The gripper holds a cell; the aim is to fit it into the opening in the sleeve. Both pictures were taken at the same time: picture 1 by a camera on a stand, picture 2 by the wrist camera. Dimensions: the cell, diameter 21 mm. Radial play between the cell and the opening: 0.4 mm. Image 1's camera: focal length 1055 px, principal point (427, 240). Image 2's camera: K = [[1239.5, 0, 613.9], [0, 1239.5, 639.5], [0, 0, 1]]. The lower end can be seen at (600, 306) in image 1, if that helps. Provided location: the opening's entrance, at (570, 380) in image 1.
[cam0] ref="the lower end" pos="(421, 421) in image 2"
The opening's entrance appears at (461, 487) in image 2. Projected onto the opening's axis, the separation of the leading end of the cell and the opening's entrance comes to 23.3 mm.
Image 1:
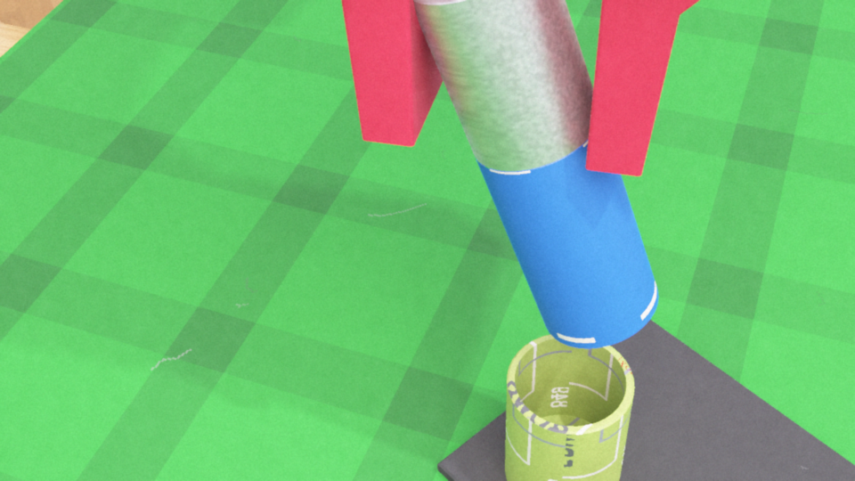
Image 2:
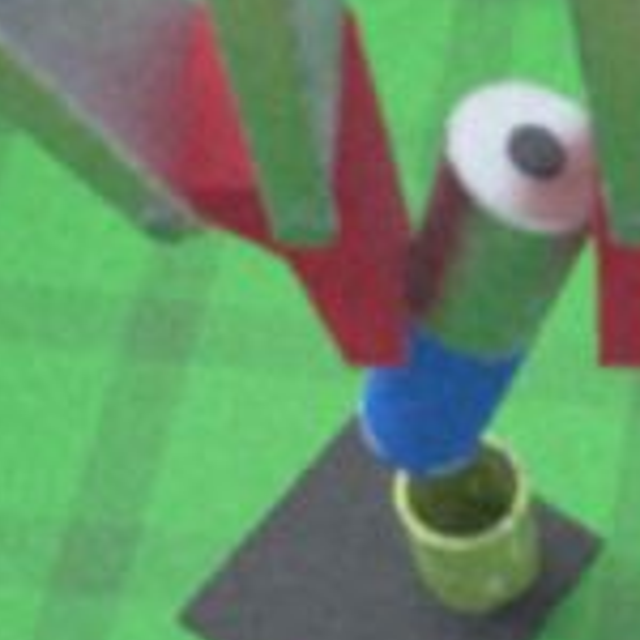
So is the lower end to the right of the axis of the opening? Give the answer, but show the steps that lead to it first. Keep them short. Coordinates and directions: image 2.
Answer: Lower end at (421, 421), opening at (461, 487)
Gap along the axis ≈ 23.3 mm
Pushed straight in, it lands at (439, 485)
Its miss has a component of 21.4 px to the left
Scale that way ≈ 5.35 px/mm
Offset = 21.4 / 5.35 = 4.0 mm
Final answer: no
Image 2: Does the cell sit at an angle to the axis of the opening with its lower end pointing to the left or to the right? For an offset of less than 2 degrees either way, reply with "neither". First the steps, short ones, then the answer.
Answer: Lower end at (421, 421)
50 mm back along its center line: (493, 251)
If it were straight, that would be at (366, 226)
The difference has a component of 116.8 px to the right
At about 7.51 px/mm, that's 116.8 / 7.51 = 15.6 mm
Its back end leans asin(15.6 / 50) = 18° that way, so its lower end points to the left
Final answer: left
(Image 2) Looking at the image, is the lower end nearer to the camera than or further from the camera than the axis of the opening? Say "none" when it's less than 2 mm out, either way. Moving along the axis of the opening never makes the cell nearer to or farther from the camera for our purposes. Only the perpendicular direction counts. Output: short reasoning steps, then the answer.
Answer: Image 2: lower end at (421, 421), opening at (461, 487)
Image 1: lower end at (600, 306), opening at (570, 380)
Let g be the gap along the axis, d the offset away from image 2's camera, and s the offset to the right in image 2
s ≈ -4.0 mm
In image 2 it looks 12.4 mm out along the axis: 0.48 g + 0.88 d + 0.02 s = 12.4
In image 1 it looks 13.6 mm out along the axis: 0.61 g - 0.78 d - 0.16 s = 13.6
Solving: g = 23.2 mm, d = 1.5 mm
Final answer: none
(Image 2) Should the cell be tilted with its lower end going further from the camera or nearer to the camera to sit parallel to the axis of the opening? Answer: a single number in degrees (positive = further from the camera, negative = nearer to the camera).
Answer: -8
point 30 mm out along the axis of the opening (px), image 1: (579, 276)
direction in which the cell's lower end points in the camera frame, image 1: [0.35, 0.73, 0.58]
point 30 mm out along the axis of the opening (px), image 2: (440, 402)
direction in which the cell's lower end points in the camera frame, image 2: [-0.33, 0.30, 0.89]
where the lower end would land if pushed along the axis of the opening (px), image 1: (591, 385)
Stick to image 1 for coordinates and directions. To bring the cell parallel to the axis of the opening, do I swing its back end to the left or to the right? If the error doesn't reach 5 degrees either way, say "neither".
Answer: right
